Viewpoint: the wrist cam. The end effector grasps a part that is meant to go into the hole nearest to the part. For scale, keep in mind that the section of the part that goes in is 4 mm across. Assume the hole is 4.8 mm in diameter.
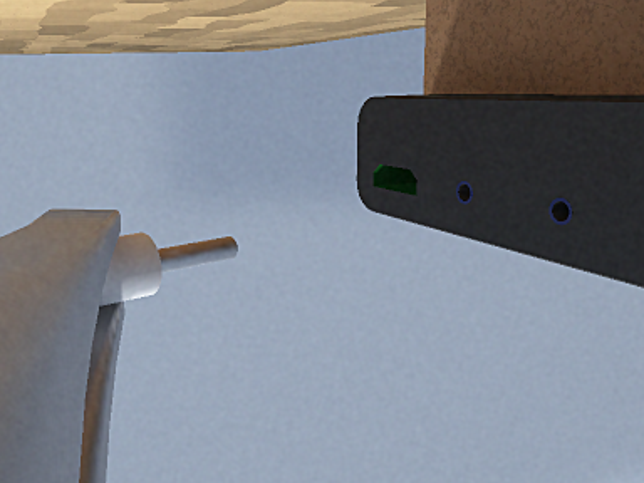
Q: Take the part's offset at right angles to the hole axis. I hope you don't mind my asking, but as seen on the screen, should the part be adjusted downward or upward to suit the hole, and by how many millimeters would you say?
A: Downward, 0.9 mm
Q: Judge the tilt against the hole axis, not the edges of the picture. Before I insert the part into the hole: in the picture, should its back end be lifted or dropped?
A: Lifted
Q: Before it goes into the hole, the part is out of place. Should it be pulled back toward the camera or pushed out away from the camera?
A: Pushed out
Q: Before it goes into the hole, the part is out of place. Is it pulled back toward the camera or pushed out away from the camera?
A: Pulled back
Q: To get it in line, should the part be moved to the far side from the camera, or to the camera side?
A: To the far side from the camera, 6.4 mm.
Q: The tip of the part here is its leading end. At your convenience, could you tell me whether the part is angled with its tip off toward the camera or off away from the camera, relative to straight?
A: Away
